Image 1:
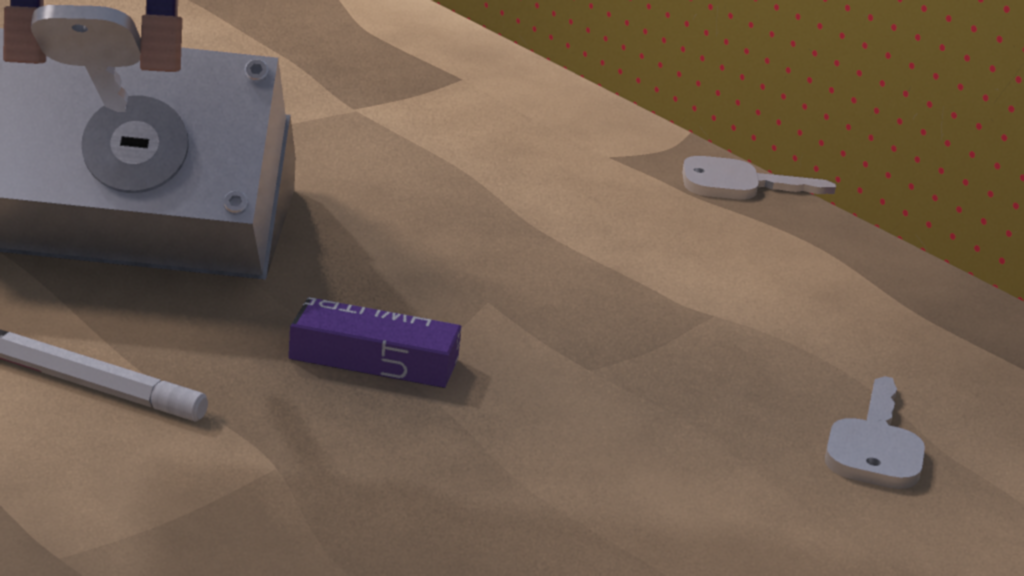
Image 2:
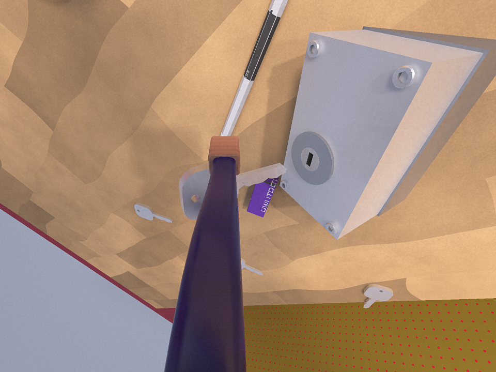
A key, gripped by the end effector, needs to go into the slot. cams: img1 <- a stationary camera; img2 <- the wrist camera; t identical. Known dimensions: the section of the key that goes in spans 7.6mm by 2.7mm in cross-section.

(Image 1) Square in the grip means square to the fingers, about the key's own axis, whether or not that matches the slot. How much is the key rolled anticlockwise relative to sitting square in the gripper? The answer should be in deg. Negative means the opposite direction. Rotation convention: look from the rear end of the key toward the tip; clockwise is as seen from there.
0
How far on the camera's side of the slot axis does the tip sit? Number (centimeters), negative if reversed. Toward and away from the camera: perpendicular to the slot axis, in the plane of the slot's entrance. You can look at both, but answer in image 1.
-0.16
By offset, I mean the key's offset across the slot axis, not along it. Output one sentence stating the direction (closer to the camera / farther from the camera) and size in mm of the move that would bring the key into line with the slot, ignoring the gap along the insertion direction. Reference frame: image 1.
Move it 1.6 mm closer to the camera.
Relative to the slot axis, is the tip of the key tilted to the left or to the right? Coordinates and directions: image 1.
right
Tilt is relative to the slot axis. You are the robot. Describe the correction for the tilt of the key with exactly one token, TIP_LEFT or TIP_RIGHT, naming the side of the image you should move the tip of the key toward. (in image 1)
TIP_LEFT
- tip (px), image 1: [121, 107]
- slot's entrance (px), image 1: [134, 142]
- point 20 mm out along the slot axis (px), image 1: [125, 110]
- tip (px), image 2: [284, 169]
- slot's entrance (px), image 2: [309, 159]
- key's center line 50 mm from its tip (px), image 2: [189, 197]
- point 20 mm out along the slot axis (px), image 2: [281, 170]
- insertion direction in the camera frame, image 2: [0.84, -0.33, 0.43]
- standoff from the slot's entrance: 1.91 cm
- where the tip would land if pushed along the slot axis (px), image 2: [311, 158]
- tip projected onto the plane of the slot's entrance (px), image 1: [131, 138]
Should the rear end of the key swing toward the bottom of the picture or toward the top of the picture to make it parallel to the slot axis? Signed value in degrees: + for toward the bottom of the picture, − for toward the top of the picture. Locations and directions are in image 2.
4
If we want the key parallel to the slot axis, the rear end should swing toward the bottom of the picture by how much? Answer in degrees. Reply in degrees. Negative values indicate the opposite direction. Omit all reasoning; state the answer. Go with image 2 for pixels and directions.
4
